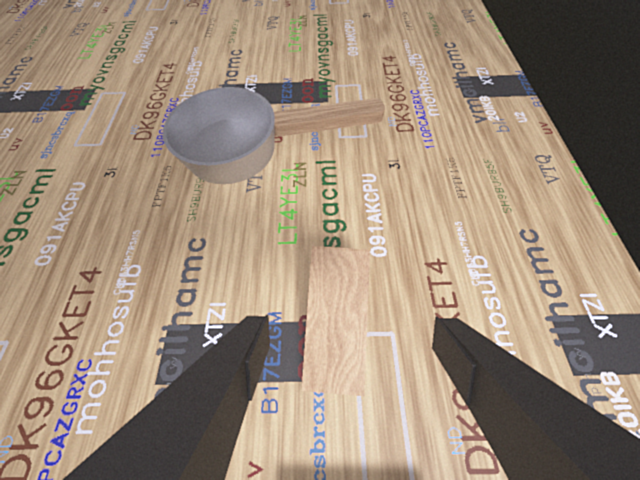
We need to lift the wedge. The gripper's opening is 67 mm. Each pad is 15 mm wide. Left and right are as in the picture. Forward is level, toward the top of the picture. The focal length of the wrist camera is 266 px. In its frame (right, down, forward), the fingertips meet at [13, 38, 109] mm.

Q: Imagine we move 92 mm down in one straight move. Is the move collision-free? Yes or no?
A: Yes

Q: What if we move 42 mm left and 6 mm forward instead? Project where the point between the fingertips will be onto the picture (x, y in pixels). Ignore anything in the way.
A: [249, 316]

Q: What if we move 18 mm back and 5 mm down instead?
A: [351, 379]

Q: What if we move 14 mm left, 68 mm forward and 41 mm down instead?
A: [319, 232]
